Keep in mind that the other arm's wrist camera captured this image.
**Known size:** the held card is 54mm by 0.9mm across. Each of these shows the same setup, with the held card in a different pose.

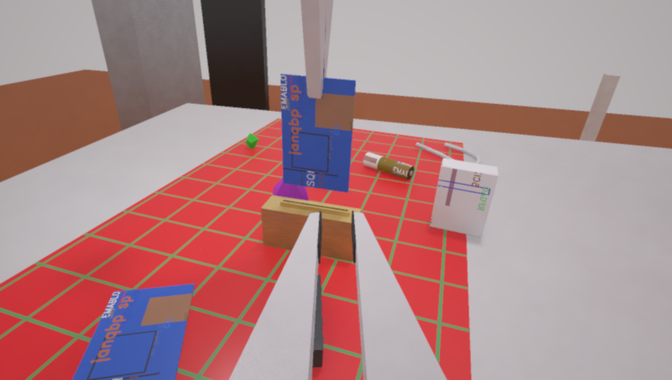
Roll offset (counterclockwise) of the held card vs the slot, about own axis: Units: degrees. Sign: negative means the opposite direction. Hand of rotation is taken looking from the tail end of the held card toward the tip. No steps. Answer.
0
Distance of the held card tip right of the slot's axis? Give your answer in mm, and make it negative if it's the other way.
0
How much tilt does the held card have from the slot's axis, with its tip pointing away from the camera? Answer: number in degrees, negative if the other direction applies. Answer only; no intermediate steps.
0
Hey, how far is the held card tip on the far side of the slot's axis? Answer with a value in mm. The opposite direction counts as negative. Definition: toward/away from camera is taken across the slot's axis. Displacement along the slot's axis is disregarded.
0
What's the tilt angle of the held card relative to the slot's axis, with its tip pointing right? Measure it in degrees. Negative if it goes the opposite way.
0
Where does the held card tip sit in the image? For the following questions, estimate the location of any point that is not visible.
x=315, y=187
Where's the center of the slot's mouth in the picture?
x=314, y=205

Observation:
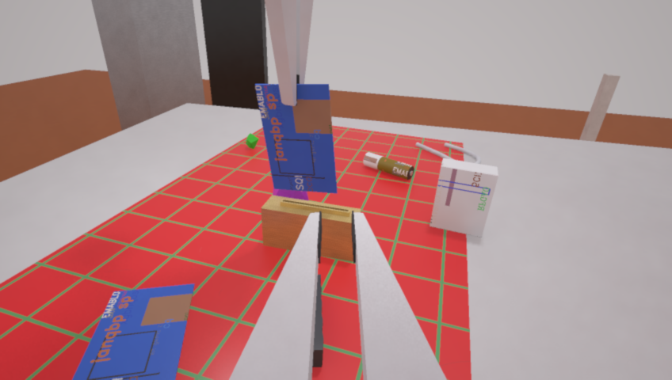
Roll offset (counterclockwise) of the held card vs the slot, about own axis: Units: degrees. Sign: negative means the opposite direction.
-1
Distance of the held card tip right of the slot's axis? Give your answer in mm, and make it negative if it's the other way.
-8
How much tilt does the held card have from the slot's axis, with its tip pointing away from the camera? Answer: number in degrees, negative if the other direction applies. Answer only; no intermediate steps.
3
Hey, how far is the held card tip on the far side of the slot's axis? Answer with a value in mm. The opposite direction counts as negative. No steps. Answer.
2
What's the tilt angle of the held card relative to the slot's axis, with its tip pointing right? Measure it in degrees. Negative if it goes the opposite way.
7
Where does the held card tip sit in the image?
x=305, y=191
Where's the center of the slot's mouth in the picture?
x=314, y=205

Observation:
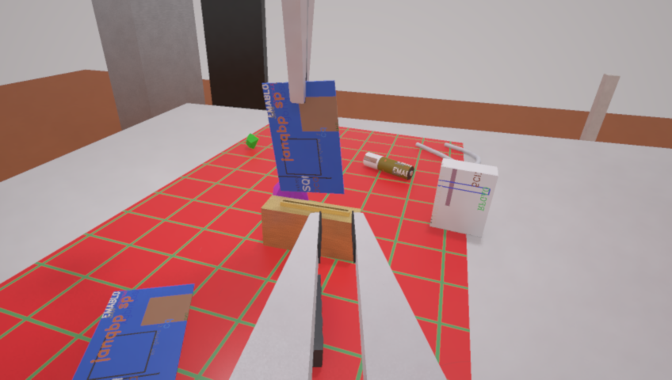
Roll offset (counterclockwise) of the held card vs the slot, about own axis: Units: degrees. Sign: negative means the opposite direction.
-3
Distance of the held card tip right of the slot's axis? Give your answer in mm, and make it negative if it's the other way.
-3
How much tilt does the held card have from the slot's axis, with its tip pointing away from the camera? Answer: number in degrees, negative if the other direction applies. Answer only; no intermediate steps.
-1
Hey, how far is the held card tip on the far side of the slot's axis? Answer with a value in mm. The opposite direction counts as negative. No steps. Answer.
-2
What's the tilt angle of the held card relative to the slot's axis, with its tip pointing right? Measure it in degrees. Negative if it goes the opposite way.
7
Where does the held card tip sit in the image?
x=311, y=192
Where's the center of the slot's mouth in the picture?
x=314, y=205

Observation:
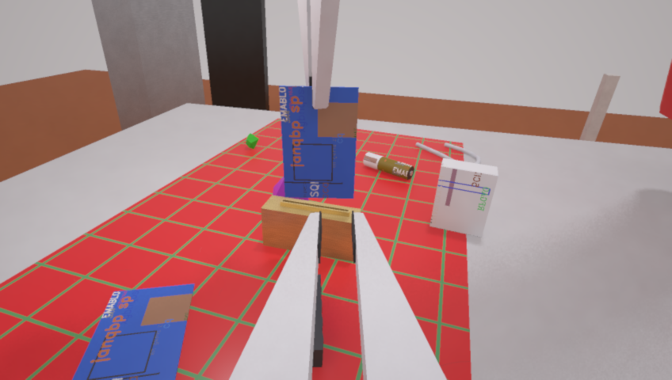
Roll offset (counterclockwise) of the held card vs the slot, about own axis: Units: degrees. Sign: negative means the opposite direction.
13
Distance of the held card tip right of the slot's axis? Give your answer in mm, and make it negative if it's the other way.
3
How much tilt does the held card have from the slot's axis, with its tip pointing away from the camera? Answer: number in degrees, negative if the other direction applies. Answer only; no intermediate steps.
0
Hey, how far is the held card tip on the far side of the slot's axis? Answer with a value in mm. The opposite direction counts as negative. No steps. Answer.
-8
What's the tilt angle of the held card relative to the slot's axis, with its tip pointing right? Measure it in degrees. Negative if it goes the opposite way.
2
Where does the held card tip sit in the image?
x=319, y=197
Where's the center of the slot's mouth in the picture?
x=314, y=205

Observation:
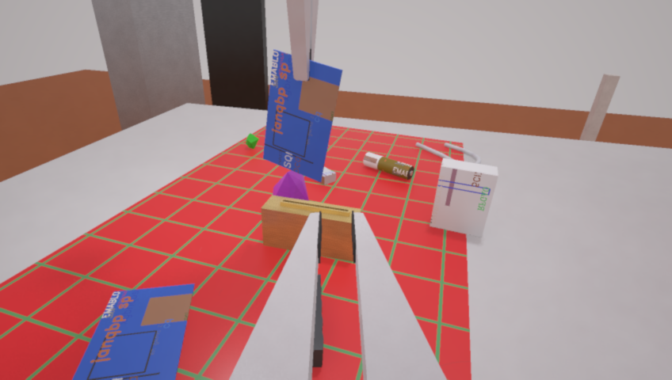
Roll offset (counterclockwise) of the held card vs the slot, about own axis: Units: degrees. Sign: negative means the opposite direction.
-12
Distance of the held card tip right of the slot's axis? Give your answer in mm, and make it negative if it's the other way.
-19
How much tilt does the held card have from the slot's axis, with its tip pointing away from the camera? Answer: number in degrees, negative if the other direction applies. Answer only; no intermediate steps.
4
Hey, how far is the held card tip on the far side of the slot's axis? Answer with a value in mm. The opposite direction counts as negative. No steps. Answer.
7
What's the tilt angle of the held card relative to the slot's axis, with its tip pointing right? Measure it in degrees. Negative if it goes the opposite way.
-8
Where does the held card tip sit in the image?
x=291, y=170
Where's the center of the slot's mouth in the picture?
x=314, y=205

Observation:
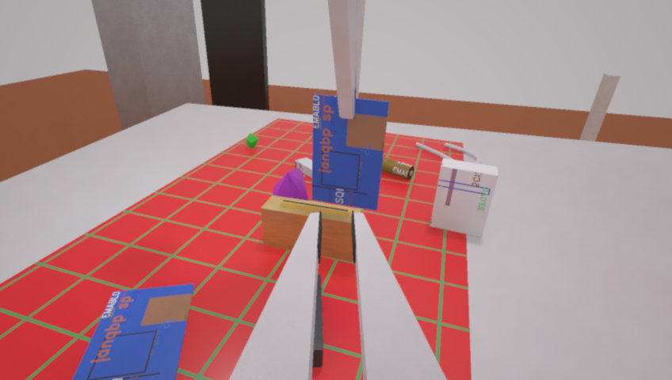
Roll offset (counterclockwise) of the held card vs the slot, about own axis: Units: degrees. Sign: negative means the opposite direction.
-2
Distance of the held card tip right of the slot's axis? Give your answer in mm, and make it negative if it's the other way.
23
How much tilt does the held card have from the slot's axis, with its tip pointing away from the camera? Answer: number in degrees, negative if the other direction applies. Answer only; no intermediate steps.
0
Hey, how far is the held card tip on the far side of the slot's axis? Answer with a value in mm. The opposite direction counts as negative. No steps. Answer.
-5
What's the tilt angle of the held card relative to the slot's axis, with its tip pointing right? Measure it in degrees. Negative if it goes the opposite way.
0
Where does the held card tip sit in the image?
x=343, y=205
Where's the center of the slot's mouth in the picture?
x=314, y=205

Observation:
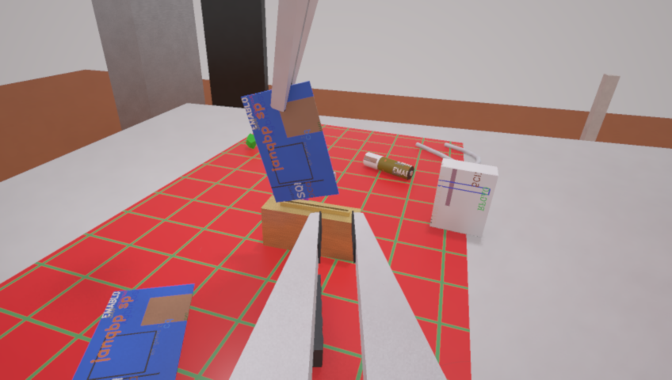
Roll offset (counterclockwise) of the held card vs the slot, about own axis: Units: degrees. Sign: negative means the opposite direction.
0
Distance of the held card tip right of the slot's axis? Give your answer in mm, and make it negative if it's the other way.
-7
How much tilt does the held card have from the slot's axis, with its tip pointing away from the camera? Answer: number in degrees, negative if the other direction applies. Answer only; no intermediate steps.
-7
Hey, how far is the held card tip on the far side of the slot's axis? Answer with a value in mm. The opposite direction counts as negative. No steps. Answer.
-7
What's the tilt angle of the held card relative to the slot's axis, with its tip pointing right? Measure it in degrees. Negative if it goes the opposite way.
16
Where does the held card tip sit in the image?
x=306, y=198
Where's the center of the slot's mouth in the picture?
x=314, y=205
